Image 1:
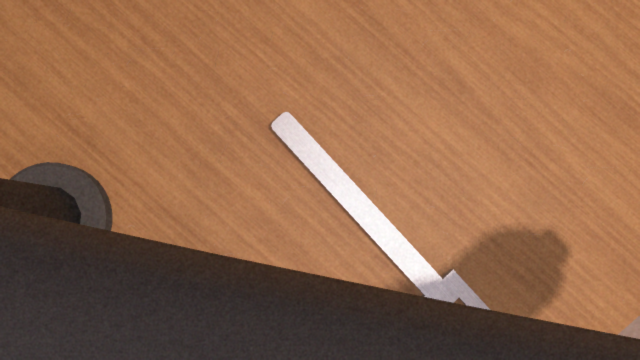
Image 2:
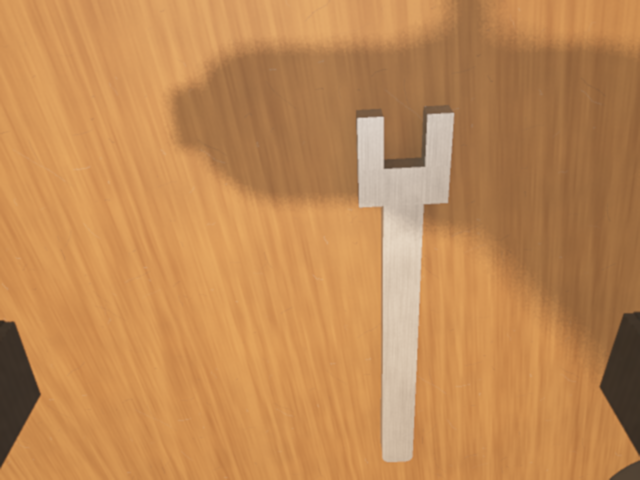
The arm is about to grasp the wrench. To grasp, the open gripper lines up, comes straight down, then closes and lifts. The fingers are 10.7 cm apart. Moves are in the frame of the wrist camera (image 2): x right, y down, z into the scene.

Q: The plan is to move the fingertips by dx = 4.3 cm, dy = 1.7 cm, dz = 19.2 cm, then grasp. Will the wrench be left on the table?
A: Yes.

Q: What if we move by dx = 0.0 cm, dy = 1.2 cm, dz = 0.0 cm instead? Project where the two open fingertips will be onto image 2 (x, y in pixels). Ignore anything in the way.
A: (29, 421) and (609, 413)
